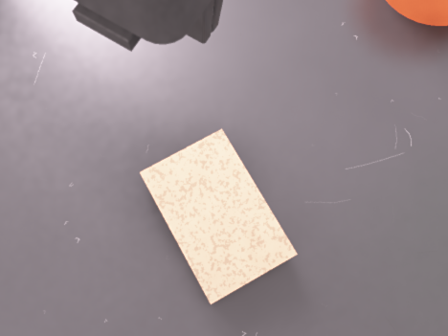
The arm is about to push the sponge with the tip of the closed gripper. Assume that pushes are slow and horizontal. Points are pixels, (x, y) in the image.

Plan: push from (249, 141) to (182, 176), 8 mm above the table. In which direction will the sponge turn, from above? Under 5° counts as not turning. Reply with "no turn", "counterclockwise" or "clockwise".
counterclockwise
